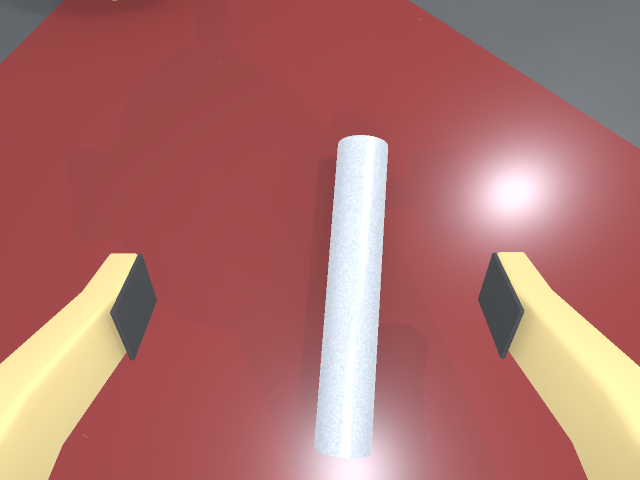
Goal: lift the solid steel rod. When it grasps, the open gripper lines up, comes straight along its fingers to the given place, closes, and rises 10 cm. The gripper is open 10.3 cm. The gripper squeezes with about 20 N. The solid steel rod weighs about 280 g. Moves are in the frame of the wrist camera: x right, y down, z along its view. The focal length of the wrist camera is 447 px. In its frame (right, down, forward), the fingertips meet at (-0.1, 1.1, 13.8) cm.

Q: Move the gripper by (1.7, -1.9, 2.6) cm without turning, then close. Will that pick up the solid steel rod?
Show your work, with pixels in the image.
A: Open fingertips: (224, 220) and (505, 219)
Their height above the table: 1.9 cm
Way in: clear.
The fingers overlap it by 1.3 cm from their tips.
Width at the pads: 1.9 cm
Once gripped, the pads press on it about 15° from head-on.
Weight: about 280 g
Center of mass: (353, 287)
The pads can hold that.
Answer: Yes.

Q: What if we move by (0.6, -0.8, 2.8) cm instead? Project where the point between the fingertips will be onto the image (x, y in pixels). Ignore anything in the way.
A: (334, 248)

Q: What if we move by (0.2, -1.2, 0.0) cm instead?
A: (323, 238)

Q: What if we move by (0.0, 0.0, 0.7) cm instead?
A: (317, 275)

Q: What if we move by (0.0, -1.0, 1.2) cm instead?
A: (317, 244)

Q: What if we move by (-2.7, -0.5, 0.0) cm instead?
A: (229, 261)

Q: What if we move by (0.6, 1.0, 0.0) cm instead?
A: (337, 309)
